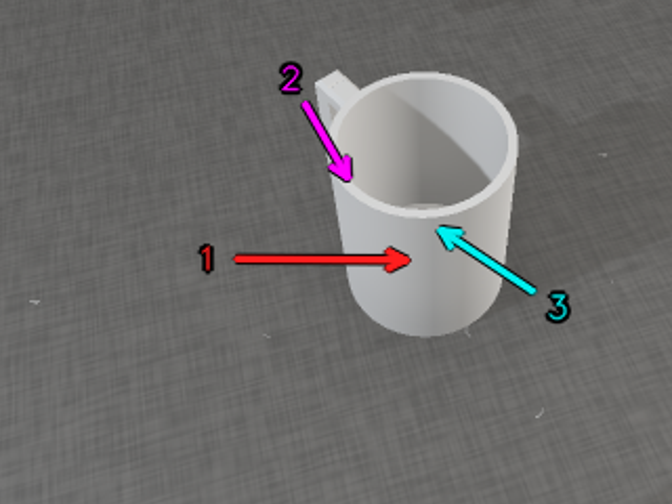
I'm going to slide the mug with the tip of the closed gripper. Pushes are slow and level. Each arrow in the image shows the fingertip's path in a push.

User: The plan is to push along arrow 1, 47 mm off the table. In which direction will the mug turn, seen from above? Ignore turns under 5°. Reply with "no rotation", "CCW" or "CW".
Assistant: CCW
